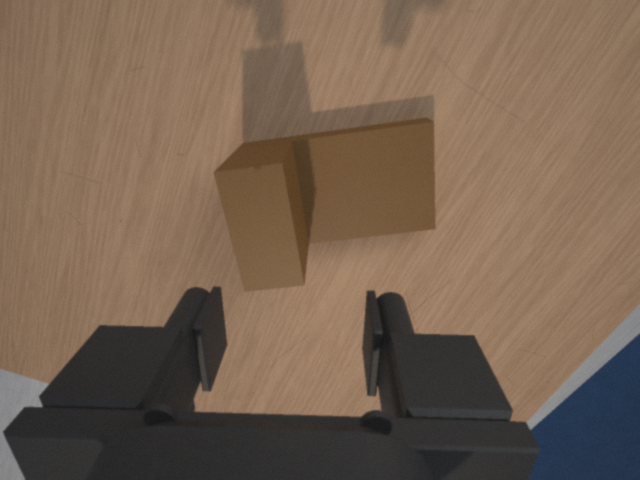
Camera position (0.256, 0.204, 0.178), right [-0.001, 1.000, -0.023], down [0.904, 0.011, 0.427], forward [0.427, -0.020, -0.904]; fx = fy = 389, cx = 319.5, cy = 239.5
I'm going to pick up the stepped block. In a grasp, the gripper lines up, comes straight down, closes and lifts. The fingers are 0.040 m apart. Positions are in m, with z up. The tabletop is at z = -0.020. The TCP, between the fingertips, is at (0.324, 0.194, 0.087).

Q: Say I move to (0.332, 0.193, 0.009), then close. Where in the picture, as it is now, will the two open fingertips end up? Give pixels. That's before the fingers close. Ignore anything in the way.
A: (262, 230) and (346, 232)

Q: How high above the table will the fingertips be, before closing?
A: 0.029 m

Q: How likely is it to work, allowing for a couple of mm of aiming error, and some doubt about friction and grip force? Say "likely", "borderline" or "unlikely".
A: unlikely

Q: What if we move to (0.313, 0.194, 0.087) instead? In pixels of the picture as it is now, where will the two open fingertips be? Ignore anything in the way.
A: (220, 281) and (366, 284)

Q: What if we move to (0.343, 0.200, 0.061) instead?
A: (264, 315) and (373, 317)

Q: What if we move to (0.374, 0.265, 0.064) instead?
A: (431, 387) and (534, 390)
